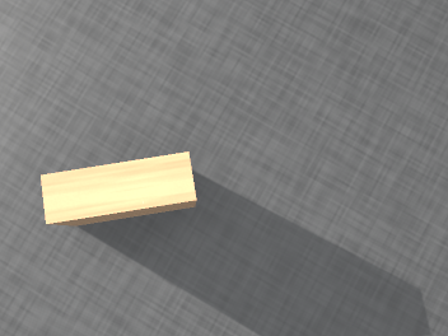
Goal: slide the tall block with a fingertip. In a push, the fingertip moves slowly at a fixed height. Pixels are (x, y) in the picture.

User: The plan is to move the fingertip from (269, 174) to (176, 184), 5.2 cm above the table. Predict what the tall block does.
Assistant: It slides along with almost no turn.
